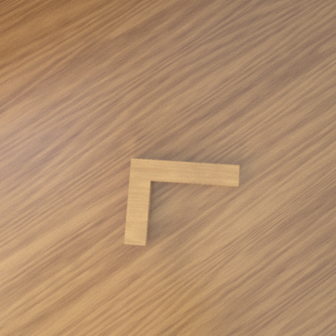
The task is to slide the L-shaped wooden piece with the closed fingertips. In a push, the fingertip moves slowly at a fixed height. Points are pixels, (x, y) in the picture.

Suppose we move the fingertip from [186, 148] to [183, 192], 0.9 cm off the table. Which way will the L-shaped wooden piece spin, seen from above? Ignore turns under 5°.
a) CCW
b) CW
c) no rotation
b
